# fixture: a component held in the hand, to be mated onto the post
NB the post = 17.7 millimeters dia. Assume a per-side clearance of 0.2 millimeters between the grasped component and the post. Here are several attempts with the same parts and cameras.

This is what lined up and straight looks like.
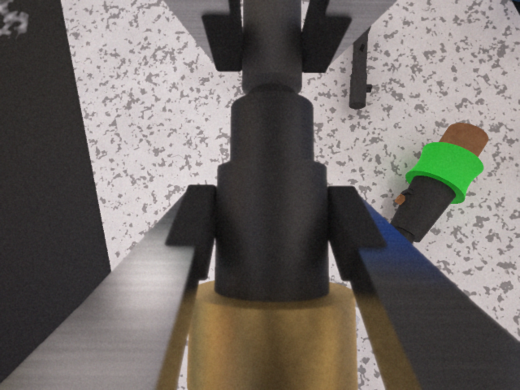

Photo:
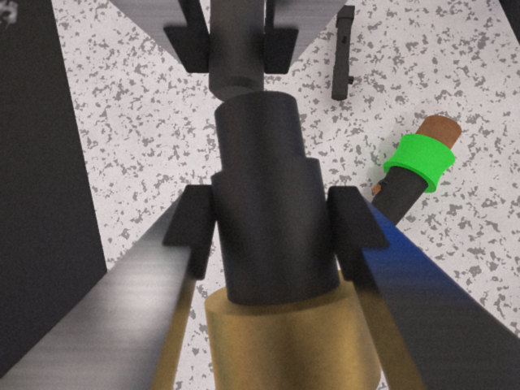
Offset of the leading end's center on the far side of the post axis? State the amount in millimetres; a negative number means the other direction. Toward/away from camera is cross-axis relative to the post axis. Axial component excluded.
-9.2
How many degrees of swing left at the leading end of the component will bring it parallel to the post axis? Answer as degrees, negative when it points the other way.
-9
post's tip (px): [236, 95]

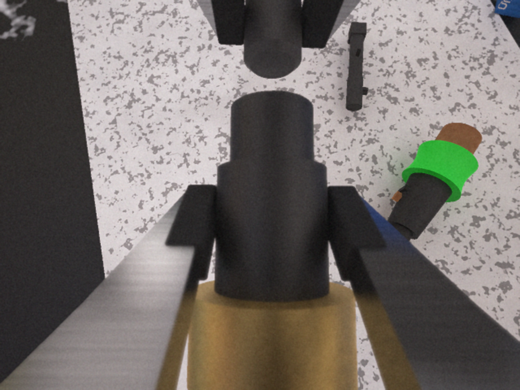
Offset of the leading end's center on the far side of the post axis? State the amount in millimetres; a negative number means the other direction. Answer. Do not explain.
-0.1
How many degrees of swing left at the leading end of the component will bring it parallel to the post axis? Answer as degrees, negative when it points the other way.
-1
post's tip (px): [272, 65]

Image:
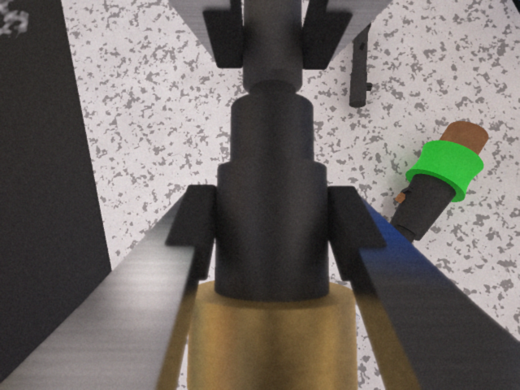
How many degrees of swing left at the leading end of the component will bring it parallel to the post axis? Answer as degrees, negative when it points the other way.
0
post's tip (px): [272, 91]

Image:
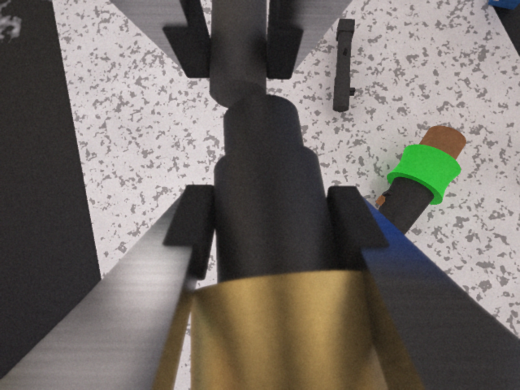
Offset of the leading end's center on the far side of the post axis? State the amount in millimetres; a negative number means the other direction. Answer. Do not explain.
2.9
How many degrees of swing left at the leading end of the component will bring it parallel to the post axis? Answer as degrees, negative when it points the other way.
-5
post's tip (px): [237, 100]

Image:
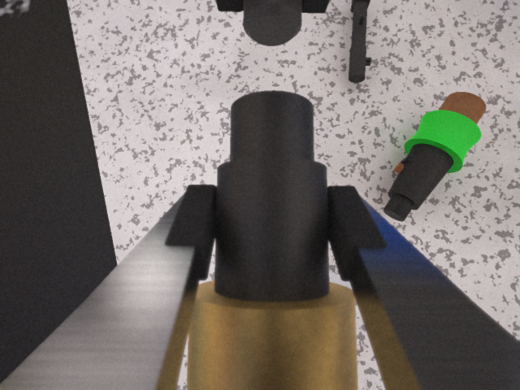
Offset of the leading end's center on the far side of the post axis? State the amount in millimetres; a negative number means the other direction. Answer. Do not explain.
0.2
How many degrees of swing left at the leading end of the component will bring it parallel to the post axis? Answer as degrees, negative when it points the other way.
0
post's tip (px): [272, 32]

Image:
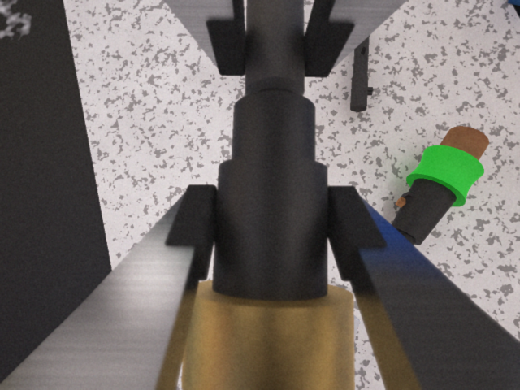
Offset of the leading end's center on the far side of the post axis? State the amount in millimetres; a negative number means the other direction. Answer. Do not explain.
-0.2
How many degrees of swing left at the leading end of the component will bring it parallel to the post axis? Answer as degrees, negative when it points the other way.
1
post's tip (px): [274, 99]

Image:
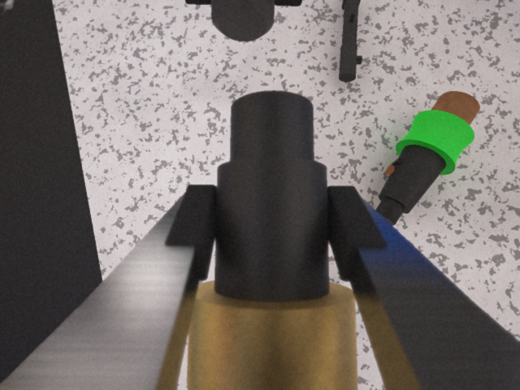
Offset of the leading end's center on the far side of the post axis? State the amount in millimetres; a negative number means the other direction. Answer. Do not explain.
6.0
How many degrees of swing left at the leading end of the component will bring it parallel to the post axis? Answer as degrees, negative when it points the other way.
0
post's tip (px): [242, 26]
